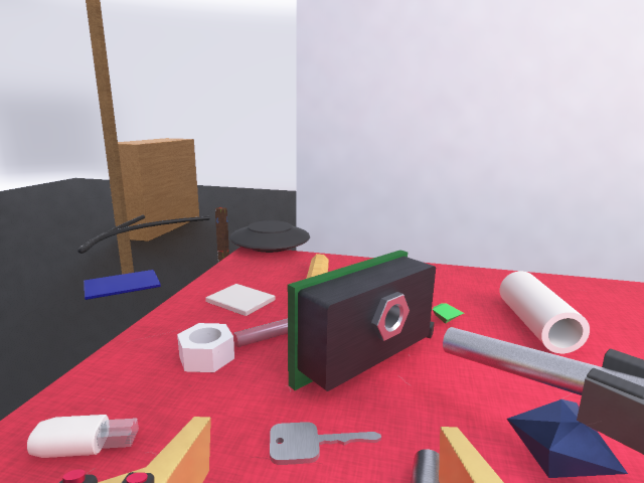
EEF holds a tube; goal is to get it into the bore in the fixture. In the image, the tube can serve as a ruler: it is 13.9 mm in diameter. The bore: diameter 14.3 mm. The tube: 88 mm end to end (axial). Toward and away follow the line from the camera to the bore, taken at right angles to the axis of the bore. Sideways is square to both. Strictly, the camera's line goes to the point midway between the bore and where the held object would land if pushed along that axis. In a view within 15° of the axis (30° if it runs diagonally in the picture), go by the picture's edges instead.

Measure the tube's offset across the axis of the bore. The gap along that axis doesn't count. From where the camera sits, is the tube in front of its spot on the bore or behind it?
behind

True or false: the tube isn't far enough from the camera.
False

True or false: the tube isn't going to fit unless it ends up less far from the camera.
True

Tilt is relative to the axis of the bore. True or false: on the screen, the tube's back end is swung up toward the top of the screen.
True

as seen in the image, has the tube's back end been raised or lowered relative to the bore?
it's been raised.

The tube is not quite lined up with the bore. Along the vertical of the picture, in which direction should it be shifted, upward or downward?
Downward

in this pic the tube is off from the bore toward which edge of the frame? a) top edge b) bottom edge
a
